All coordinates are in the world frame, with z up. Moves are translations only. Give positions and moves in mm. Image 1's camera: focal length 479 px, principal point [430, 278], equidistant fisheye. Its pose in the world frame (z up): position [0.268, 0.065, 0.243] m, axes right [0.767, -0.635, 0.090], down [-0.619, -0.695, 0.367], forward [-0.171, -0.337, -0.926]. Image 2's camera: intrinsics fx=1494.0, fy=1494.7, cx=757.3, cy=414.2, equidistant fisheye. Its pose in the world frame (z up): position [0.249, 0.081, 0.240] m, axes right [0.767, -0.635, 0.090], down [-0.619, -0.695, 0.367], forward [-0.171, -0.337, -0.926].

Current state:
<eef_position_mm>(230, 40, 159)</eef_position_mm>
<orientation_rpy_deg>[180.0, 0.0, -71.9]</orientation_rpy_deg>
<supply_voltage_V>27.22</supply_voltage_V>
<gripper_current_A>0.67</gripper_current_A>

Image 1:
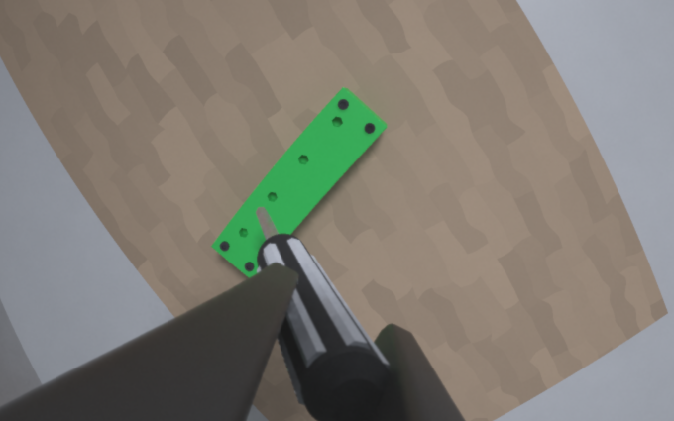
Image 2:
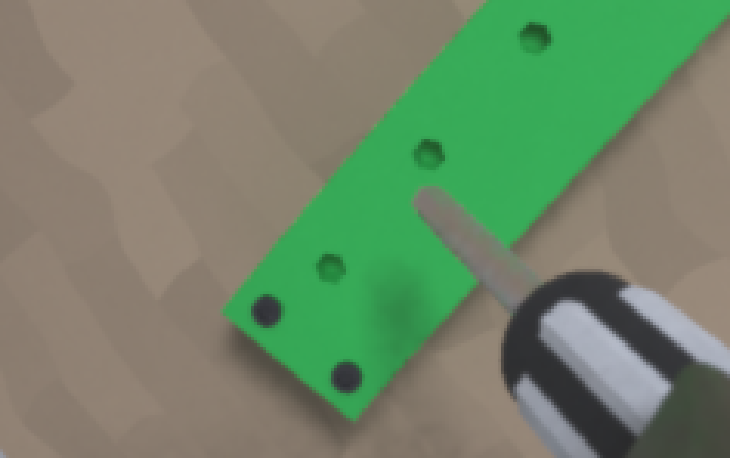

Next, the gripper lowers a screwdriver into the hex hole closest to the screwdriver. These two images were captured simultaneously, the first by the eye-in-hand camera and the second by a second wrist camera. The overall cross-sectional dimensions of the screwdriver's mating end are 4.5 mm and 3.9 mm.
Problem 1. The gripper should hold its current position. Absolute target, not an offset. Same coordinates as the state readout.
(230, 40, 159)
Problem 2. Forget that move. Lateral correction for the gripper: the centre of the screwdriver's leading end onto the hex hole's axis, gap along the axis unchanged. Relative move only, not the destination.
(-5, 1, 0)
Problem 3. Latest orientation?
[180.0, 0.0, -71.9]
